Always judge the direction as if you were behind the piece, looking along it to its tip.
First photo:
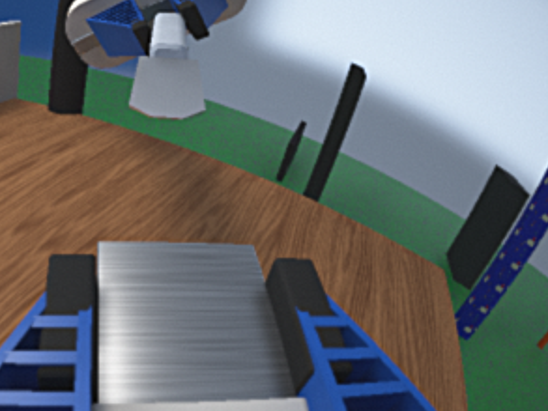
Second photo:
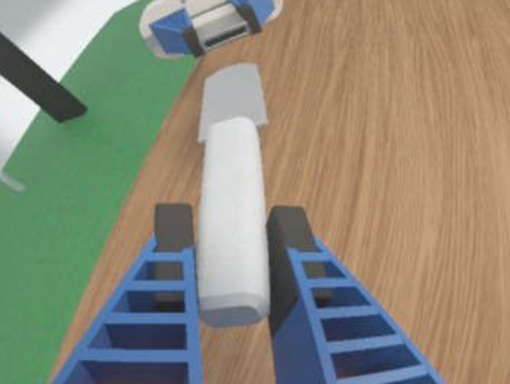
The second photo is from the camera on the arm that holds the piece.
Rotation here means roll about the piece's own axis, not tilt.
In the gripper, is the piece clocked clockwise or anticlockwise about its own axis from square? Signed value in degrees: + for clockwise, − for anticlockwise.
-27
